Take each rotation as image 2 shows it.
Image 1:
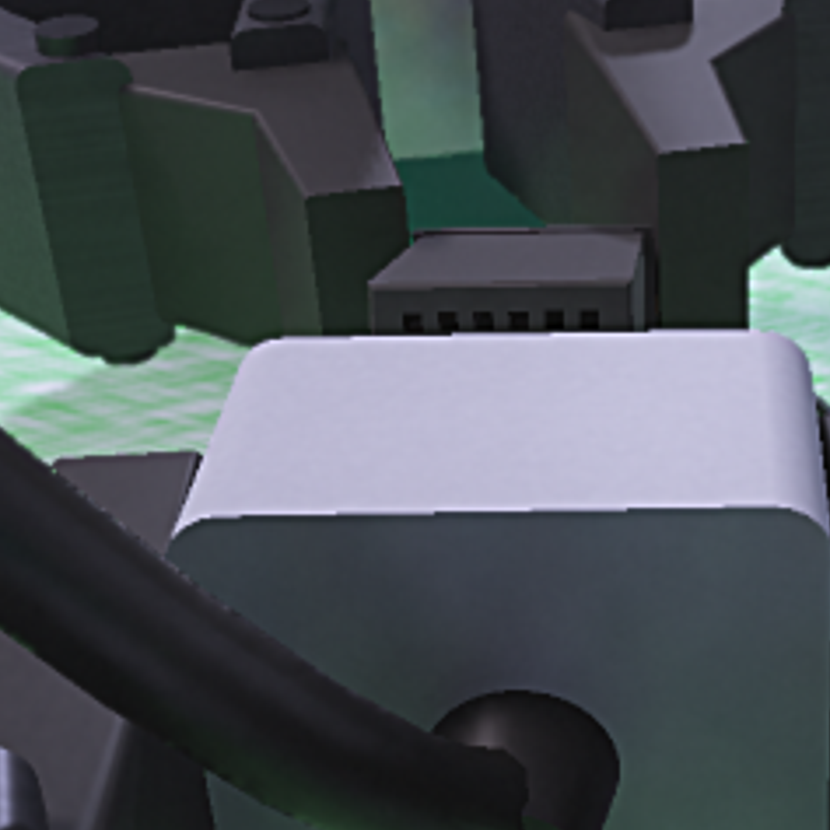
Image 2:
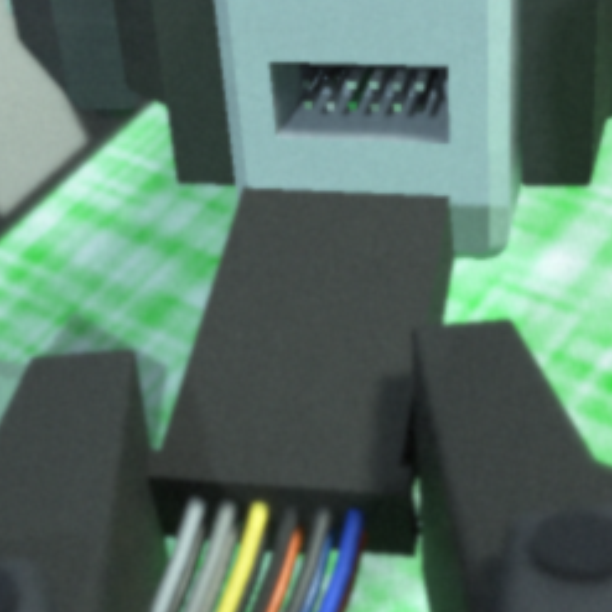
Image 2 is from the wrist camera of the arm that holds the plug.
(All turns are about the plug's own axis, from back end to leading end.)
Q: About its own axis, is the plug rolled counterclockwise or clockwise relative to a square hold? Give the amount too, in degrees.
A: 5° counterclockwise
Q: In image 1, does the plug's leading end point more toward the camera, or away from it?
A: Toward
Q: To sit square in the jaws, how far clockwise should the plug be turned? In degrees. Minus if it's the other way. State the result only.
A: 5
